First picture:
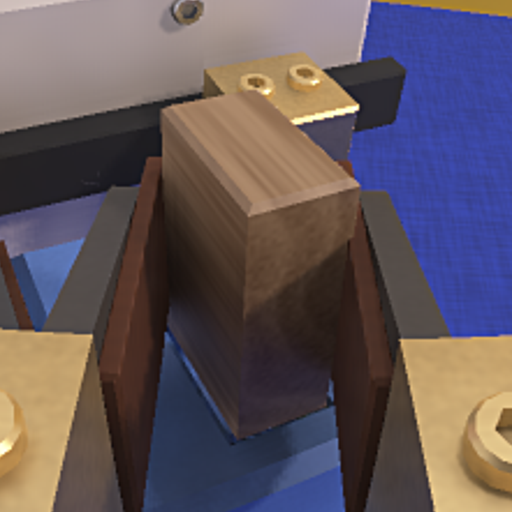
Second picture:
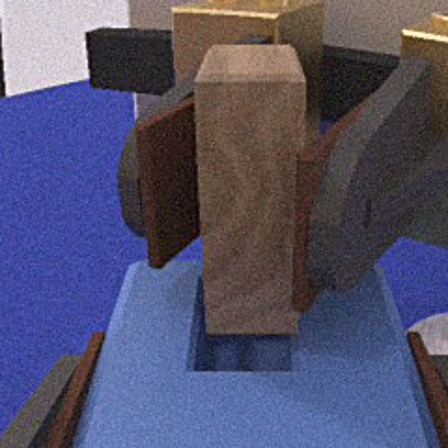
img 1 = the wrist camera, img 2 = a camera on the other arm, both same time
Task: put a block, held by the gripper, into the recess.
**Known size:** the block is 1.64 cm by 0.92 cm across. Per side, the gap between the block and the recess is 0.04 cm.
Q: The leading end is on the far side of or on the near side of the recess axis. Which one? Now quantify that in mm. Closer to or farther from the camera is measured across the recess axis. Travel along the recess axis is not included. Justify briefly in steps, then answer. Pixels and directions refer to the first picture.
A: The first picture: leading end at (242, 368), recess at (240, 361)
The second picture: leading end at (252, 294), recess at (244, 317)
Let g be the gap along the axis, d the offset away from the first picture's camera, and s the offset to the right in the first picture
s ≈ 0.2 mm
In the first picture it looks -0.7 mm out along the axis: 0.68 g + 0.73 d = -0.7
In the second picture it looks 2.6 mm out along the axis: 0.82 g - 0.5 d + 0.28 s = 2.6
Solving: g = 1.6 mm, d = -2.5 mm
Answer: 2.5 mm to the near side
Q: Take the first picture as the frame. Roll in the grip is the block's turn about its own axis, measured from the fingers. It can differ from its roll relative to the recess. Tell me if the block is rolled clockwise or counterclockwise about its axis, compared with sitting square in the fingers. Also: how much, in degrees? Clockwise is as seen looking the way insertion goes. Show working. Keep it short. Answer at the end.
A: Across its leading end, its midline runs from (205, 381) to (278, 356)
Square in the fingers, that would run from (201, 366) to (283, 369)
So it's rolled about 27° counterclockwise
Answer: 27° counterclockwise
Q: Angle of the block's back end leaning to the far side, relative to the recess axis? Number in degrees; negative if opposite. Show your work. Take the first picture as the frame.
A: If it were straight, the block would be seen about 42° from end-on
It's seen about 42° from end-on
Its back end leans 42 - 42 = 0°
Answer: 0
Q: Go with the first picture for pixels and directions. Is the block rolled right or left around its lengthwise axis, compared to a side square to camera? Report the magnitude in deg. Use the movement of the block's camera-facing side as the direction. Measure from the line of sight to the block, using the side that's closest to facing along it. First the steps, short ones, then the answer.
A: Across its leading end, its midline runs from (205, 381) to (278, 356)
Square to the camera, that would run from (201, 366) to (283, 370)
So it's rolled about 29° right
Answer: 29° right
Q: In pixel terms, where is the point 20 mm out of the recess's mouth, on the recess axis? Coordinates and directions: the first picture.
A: (246, 204)
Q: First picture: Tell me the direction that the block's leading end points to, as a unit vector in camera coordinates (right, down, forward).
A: [-0.04, 0.86, 0.50]
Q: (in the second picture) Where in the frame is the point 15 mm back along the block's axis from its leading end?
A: (251, 169)
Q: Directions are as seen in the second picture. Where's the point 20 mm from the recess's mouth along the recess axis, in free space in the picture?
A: (242, 145)
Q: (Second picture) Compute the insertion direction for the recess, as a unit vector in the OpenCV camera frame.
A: [0.00, 0.82, 0.58]
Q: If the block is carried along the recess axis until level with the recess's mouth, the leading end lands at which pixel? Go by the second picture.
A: (252, 306)
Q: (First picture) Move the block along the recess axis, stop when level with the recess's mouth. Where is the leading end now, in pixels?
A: (242, 379)
